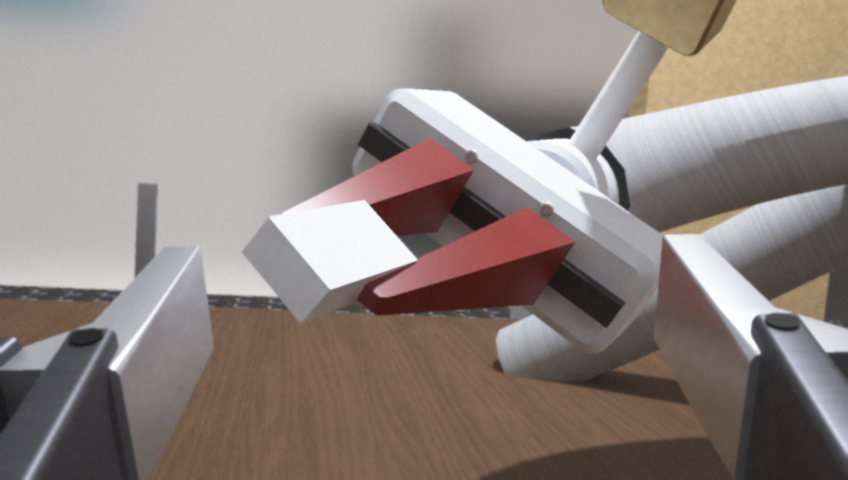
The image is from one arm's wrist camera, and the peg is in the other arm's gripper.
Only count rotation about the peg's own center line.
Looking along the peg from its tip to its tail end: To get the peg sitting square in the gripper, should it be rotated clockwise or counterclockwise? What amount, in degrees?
counterclockwise, 11.5°
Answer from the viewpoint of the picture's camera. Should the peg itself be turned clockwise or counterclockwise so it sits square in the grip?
counterclockwise
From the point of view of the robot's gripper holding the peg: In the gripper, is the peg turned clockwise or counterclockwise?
counterclockwise
